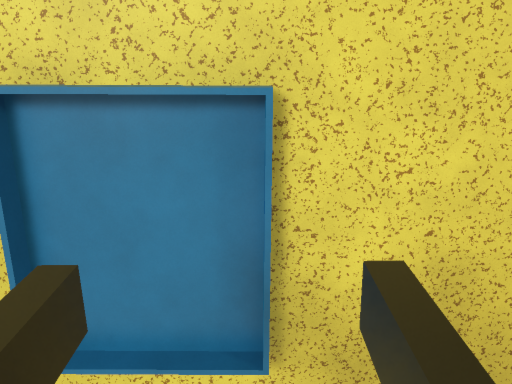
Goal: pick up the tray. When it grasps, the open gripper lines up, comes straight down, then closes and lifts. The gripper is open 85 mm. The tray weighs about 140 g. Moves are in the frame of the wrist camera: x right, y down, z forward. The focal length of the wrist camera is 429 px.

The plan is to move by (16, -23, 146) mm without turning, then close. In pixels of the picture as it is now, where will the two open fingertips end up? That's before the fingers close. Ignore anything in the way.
(199, 207) and (330, 205)

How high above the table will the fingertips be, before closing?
6 mm

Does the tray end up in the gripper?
Yes

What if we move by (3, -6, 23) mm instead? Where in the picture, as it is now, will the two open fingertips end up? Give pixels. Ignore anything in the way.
(117, 264) and (353, 261)

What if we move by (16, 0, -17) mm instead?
(120, 313) and (438, 309)

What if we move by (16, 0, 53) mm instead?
(169, 267) and (366, 264)

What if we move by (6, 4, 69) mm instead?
(155, 269) and (337, 266)

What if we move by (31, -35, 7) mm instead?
(187, 185) and (450, 181)

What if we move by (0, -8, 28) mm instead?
(114, 258) and (342, 255)
